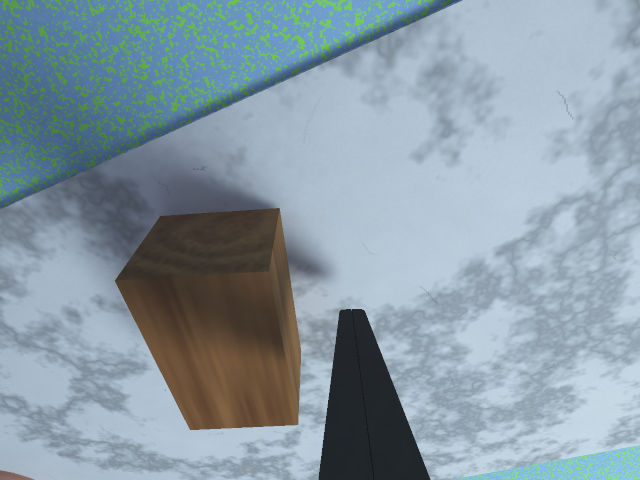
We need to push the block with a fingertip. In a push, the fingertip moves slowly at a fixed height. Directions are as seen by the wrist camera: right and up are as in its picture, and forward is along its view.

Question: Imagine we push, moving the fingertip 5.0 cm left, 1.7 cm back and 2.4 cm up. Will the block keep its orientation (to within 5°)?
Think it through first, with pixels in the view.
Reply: The push goes from (351, 313) to (192, 244).
In the view, it goes mostly left.
The center of mass is at (232, 325). Projected to the push's height, it's at (234, 318).
The push's line passes above the center of mass.
Pushing left, above the center of mass, turns it counterclockwise.
Answer: No
